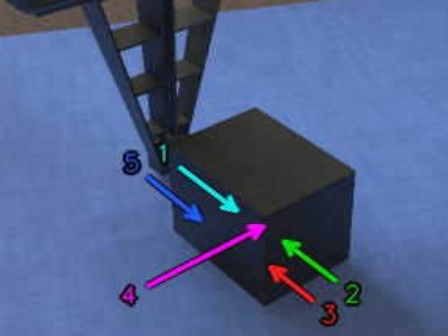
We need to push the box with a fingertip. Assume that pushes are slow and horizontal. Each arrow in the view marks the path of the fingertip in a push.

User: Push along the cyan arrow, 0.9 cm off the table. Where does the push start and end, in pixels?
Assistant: From [180, 167] to [235, 210]

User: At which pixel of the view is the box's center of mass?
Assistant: [260, 202]

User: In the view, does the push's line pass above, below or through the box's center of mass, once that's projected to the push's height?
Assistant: Through it

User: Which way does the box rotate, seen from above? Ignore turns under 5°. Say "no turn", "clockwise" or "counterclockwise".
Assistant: no turn
